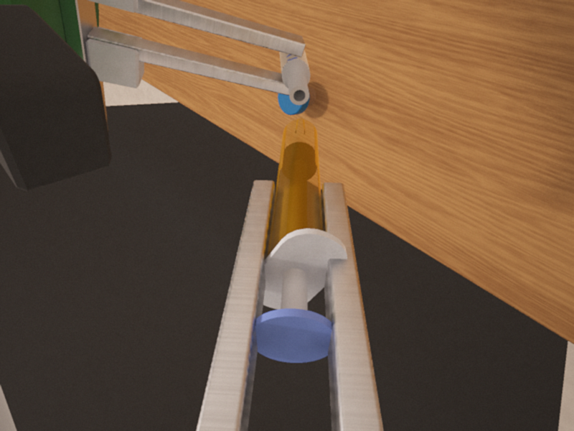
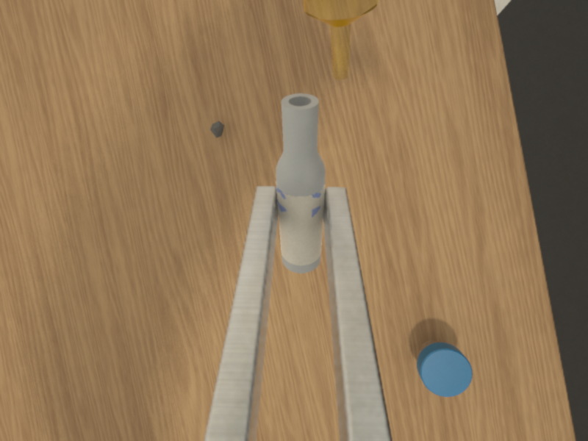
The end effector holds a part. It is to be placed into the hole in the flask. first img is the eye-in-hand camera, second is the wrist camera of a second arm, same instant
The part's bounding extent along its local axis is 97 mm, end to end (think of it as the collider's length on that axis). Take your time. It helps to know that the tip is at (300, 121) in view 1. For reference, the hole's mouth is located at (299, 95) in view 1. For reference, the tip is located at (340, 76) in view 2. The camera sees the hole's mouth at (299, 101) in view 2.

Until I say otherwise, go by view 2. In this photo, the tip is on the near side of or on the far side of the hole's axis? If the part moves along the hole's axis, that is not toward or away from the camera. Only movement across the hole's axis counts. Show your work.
View 2: tip at (340, 76), hole at (299, 101)
View 1: tip at (300, 121), hole at (299, 95)
Let g be the gap along the axis, d the offset away from view 2's camera, and s the offset to the right in view 2
s ≈ 8.5 mm
In view 2 it looks 4.9 mm out along the axis: 0.91 g + 0.4 d - 0.03 s = 4.9
In view 1 it looks -1.3 mm across the axis (right is positive): 0.86 d - 0.51 s = -1.3
Solving: g = 4.1 mm, d = 3.5 mm
So: Far side
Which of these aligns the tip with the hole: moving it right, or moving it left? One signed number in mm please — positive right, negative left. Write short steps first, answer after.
Tip at (340, 76), hole at (299, 101)
Gap along the axis ≈ 4.0 mm
Pushed straight in, it lands at (339, 94)
Its miss has a component of 39.1 px right
Scale that way ≈ 4.59 px/mm
Offset = 39.1 / 4.59 = 8.5 mm
So: -8.5
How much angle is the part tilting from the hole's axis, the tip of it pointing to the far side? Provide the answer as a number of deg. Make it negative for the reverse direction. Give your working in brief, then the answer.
Tip at (340, 76)
10 mm back along its center line: (340, 25)
If it were straight, that would be at (344, 22)
The difference has a component of 1.9 px to the near side
At about 1.36 px/mm, that's 1.9 / 1.36 = 1.4 mm
Its tail end leans asin(1.4 / 10) = 8° that way, so its tip points to the far side
So: 8
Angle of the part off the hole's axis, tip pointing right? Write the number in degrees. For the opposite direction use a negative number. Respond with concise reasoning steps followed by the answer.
Tip at (340, 76)
10 mm back along its center line: (340, 25)
If it were straight, that would be at (344, 22)
The difference has a component of 4.4 px left
At about 5.29 px/mm, that's 4.4 / 5.29 = 0.8 mm
Its tail end leans asin(0.8 / 10) = 5° that way, so its tip points right
So: 5
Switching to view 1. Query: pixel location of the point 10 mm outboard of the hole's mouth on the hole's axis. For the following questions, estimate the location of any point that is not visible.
(301, 107)
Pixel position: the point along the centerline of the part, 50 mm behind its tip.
(298, 190)
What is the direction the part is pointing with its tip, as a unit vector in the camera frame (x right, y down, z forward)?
[0.05, -0.63, 0.78]
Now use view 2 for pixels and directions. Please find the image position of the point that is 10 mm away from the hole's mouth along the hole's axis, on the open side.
(299, 51)
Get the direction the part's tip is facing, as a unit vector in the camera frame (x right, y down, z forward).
[0.12, 0.63, 0.77]
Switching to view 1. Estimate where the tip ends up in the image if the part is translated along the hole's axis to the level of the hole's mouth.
(299, 116)
